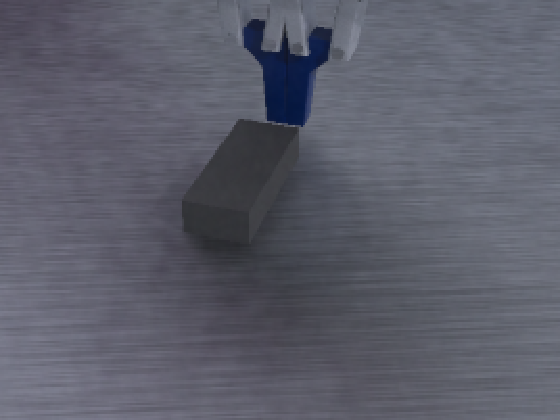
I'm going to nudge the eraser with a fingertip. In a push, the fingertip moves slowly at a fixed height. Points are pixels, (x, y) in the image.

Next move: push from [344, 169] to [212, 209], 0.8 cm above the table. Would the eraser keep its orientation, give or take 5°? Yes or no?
No
